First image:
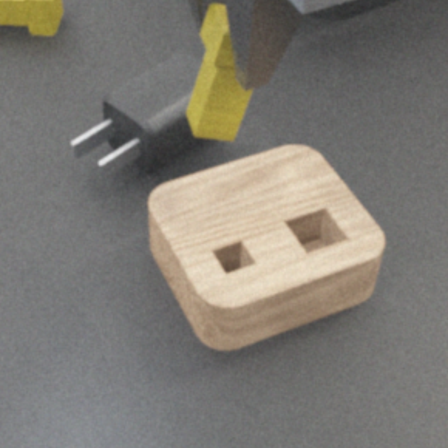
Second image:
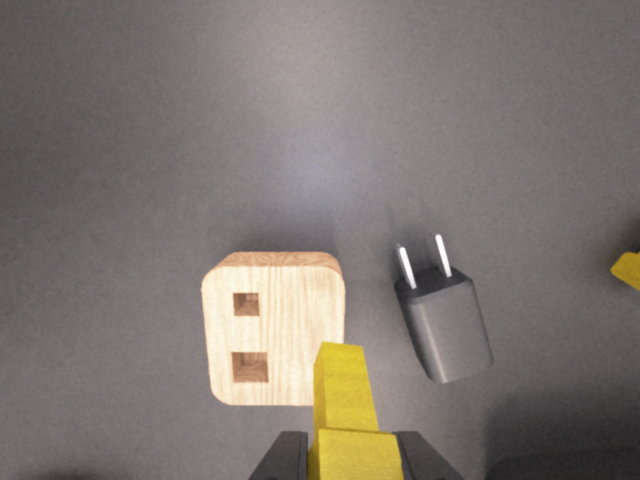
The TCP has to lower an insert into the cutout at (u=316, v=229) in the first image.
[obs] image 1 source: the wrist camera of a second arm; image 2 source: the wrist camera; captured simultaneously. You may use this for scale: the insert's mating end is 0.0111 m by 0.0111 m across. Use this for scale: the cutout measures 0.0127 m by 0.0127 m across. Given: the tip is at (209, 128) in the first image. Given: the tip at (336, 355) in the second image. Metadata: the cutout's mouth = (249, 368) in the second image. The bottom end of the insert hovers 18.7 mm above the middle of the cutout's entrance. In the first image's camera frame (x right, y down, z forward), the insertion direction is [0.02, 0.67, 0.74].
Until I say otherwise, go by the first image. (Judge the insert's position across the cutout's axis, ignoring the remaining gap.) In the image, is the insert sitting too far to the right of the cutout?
No
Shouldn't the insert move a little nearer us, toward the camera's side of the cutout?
Yes
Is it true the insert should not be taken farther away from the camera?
Yes
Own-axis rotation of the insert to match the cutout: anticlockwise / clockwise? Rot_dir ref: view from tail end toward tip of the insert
anticlockwise
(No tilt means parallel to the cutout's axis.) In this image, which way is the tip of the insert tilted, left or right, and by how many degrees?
Left, 15 degrees
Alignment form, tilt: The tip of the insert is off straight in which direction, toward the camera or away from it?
The tip is off straight by 12° toward the camera.
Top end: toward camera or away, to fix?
toward
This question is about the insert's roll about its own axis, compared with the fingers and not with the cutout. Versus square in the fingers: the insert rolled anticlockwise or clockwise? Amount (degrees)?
14 degrees clockwise
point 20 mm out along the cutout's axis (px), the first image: (325, 175)
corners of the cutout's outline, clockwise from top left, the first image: (284, 220), (325, 206), (349, 238), (307, 252)
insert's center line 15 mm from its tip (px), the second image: (342, 412)
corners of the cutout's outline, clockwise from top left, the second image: (231, 352), (266, 352), (268, 383), (233, 383)
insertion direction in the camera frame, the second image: [0.00, -0.22, 0.98]
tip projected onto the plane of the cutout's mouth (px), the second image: (333, 321)
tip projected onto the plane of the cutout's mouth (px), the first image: (208, 178)
